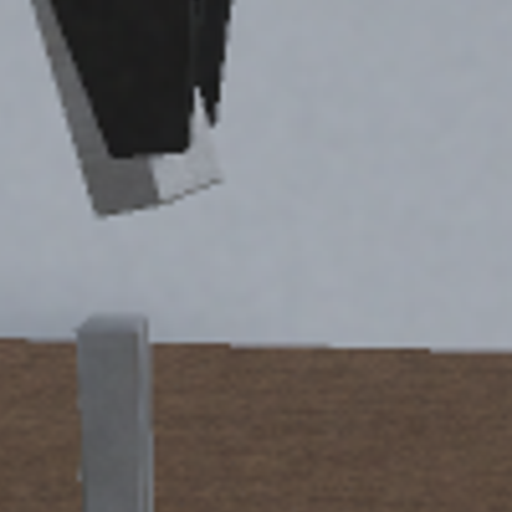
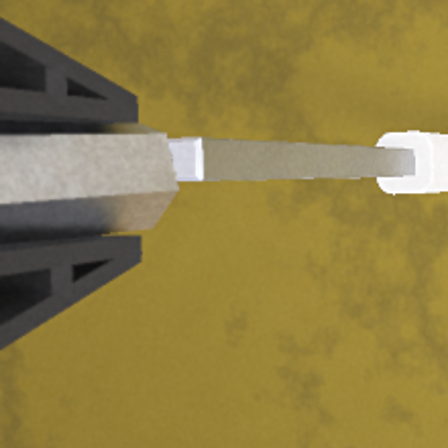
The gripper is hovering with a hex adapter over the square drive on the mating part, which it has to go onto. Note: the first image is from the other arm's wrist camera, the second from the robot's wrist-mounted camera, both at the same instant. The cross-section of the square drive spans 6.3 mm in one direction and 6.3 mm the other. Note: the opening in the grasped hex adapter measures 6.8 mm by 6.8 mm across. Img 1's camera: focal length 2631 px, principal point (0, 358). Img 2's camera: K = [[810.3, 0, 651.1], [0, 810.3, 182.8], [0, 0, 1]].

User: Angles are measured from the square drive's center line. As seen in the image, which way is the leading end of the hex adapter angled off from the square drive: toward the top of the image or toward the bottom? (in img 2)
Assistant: top
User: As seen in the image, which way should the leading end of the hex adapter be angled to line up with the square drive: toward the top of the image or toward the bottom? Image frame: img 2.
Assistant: bottom
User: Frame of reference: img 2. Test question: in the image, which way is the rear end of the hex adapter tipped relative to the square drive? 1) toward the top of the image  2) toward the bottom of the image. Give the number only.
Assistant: 2
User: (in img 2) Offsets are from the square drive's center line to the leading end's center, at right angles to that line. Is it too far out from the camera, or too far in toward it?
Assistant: Too far in toward the camera, 5.2 mm.
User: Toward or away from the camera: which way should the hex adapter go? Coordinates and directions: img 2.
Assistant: Away from the camera
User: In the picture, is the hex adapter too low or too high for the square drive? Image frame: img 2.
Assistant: It's too low in the picture.
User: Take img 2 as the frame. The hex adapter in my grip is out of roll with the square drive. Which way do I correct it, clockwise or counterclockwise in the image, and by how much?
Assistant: Counterclockwise, by 17.6°.
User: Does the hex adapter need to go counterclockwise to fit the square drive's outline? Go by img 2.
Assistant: Yes
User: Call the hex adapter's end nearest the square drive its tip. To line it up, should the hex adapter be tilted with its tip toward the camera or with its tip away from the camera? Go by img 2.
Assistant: Tilt it 14.2° with its tip away from the camera.
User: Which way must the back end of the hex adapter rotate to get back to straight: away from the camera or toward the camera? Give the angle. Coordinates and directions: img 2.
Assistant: Toward the camera, 14.2°
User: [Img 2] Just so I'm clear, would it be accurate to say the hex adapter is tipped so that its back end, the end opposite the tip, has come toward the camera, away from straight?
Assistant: No
